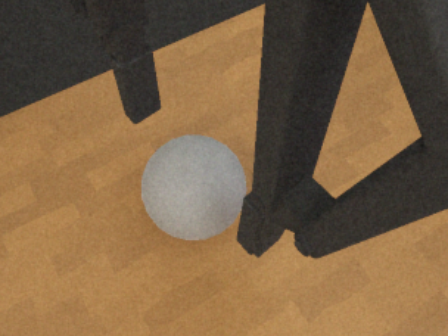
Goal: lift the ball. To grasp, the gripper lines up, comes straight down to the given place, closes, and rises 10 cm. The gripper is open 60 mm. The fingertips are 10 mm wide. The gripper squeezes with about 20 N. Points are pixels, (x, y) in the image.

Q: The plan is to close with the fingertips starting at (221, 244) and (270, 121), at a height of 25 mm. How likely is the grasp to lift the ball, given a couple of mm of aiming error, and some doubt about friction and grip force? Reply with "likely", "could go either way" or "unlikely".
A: unlikely
